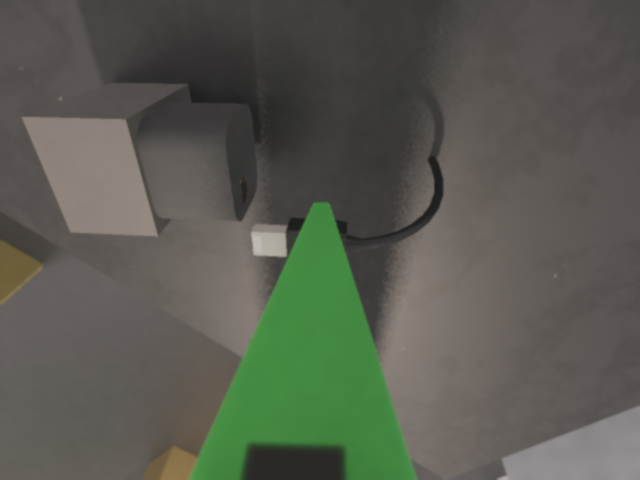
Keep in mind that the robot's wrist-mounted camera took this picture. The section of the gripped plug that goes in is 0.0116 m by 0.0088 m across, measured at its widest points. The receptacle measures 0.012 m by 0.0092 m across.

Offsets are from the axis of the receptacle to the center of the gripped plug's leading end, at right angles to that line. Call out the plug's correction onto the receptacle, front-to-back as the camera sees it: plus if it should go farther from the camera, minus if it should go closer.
+15 mm
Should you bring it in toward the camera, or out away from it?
Out away from it
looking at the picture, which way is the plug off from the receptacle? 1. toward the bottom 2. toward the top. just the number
1
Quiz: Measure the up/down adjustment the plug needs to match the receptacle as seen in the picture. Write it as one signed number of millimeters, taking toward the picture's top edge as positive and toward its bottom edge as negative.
+22 mm
